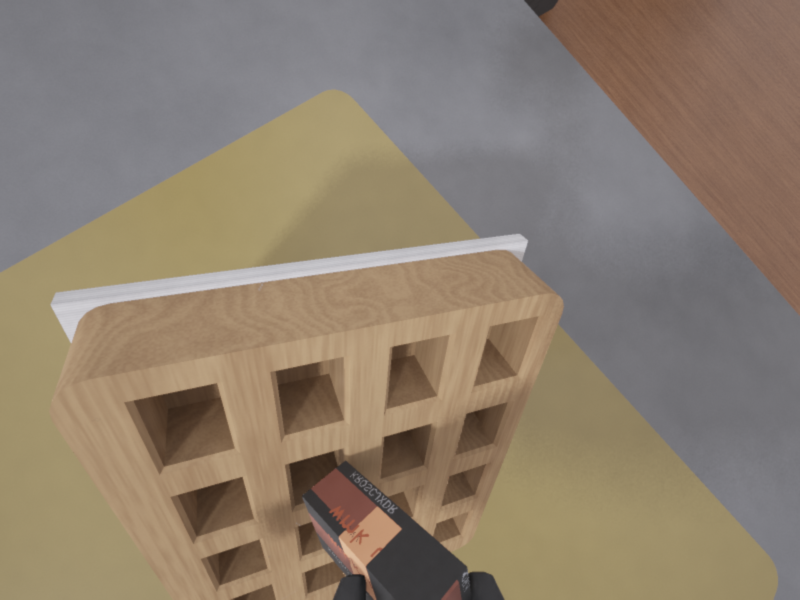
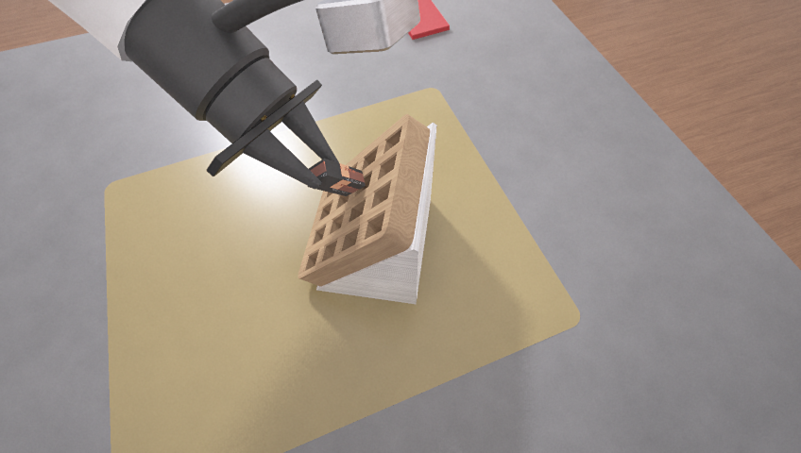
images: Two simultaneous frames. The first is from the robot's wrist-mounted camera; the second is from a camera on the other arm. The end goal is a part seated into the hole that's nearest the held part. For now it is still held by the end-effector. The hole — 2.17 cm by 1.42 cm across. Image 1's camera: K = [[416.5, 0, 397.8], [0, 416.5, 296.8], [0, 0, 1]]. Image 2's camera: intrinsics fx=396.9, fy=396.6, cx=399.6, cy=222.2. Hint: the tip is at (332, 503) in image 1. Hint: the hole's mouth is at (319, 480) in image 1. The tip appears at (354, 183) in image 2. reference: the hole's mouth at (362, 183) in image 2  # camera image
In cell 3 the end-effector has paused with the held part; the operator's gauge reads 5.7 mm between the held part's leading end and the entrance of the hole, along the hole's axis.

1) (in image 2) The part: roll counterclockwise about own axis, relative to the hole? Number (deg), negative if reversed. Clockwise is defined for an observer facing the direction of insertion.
7
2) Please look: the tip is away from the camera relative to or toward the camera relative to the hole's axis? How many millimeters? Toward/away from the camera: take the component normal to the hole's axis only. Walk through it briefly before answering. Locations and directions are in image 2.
Image 2: tip at (354, 183), hole at (362, 183)
Image 1: tip at (332, 503), hole at (319, 480)
Let g be the gap along the axis, d the offset away from image 2's camera, and s the offset downward in image 2
s ≈ 3.2 mm
In image 2 it looks 5.6 mm out along the axis: 0.94 g + 0.35 d = 5.6
In image 1 it looks 1.9 mm across the axis (right is positive): -0.65 d + 0.76 s = 1.9
Solving: g = 5.7 mm, d = 0.8 mm
=> 0.8 mm away
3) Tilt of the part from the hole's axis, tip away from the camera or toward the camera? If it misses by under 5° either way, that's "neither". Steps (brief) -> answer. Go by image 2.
If it were straight, the part would be seen about 71° from end-on
It's seen about 46° from end-on
Its rear end leans 71 - 46 = 25° toward the camera, so its tip points away from the camera
=> away
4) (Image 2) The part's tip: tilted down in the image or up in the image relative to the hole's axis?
up
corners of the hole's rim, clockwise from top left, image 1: (289, 465), (345, 449), (345, 493), (295, 509)
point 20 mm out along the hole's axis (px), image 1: (338, 558)
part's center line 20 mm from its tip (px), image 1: (382, 554)
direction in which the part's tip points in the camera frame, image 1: [-0.68, -0.25, 0.69]
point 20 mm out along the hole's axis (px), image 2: (341, 172)
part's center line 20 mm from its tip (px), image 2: (336, 178)
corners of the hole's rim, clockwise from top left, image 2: (357, 181), (371, 171), (368, 185), (354, 195)
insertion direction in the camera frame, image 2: [0.79, 0.40, 0.47]
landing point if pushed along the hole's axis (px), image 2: (360, 187)
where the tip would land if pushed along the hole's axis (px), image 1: (327, 483)
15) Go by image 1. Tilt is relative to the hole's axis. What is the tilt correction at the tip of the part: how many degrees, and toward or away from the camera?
14° toward the camera
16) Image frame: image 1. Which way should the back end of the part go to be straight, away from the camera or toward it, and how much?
Away from the camera, 14 degrees.
